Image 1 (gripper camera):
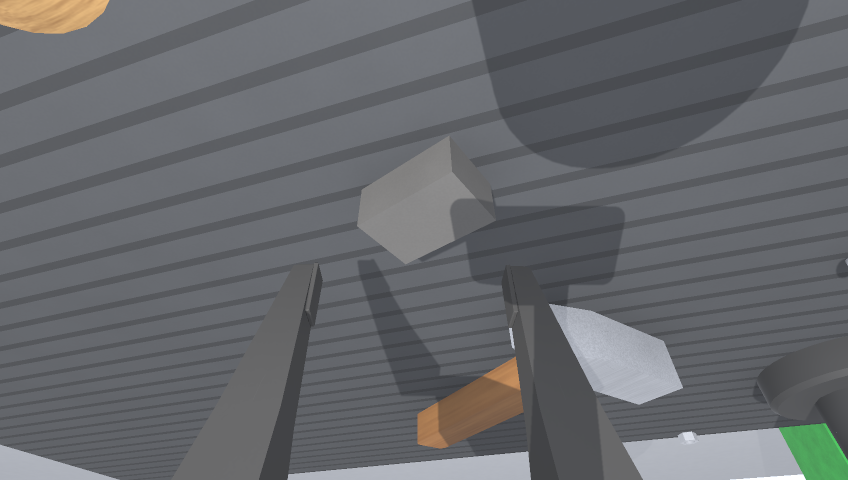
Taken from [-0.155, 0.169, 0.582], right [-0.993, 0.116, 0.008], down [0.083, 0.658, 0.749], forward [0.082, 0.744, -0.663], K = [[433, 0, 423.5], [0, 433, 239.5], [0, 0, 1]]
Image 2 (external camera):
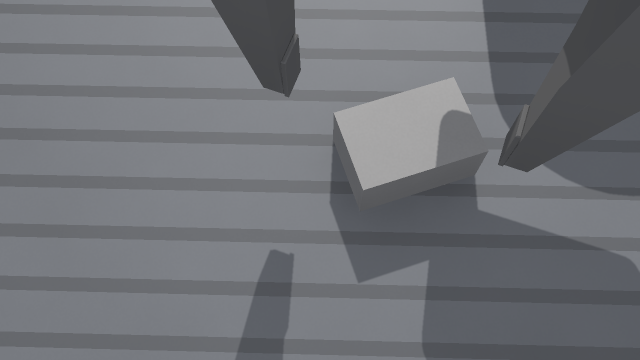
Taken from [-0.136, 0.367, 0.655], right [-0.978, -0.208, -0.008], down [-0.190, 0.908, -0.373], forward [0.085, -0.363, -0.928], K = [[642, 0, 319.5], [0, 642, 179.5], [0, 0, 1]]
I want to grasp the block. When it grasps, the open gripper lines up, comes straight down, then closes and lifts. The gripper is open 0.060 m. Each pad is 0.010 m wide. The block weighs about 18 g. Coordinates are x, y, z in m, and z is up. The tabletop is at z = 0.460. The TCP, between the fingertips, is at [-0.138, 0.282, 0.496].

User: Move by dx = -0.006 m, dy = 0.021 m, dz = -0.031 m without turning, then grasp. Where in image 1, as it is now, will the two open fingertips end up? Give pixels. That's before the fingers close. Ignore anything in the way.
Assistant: [361, 240] and [507, 242]

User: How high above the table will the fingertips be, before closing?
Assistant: 0.005 m

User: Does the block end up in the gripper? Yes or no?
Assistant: No
